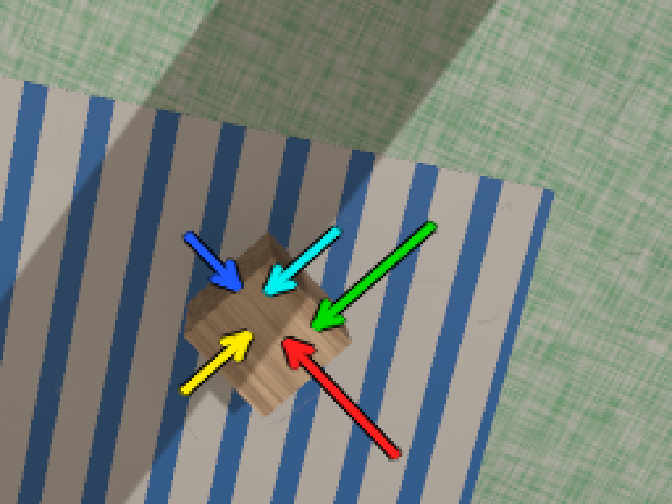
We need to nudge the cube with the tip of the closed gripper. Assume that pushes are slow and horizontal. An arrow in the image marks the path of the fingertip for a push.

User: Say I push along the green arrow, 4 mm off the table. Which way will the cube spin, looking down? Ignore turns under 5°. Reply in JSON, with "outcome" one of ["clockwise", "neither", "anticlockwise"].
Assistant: {"outcome": "clockwise"}
